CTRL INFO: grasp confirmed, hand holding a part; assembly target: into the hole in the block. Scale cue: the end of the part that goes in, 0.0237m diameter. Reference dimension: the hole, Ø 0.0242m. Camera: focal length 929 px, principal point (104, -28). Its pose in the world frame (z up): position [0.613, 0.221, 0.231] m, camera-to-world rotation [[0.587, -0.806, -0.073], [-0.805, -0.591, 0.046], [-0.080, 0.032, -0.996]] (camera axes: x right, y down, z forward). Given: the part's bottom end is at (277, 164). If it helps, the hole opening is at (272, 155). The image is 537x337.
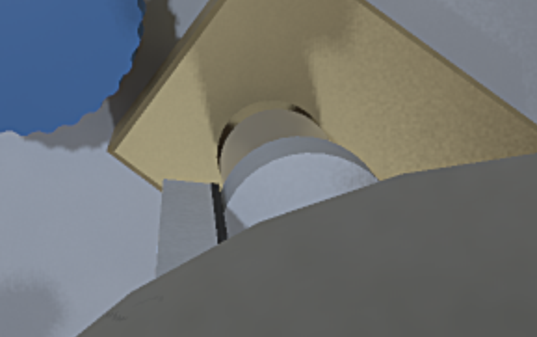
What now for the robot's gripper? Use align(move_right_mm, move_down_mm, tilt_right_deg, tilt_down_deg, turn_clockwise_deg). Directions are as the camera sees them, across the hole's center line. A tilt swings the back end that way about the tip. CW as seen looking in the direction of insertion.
align(0.0, 0.2, 0, 0, 0)

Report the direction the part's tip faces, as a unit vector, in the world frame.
[0.00, 0.00, -1.00]

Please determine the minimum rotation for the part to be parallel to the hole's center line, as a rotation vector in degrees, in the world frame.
[0, 0, 0]

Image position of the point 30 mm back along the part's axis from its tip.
(294, 205)

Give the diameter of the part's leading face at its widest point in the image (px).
104 px

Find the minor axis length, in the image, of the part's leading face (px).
101 px

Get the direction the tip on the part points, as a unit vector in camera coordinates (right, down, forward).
[0.08, -0.03, 1.00]

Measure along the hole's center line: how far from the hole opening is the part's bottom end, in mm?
Unclear when looking along the axis: roughly 3 to 25 mm. A look from the side would help.

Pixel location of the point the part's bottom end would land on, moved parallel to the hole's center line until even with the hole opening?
(272, 154)
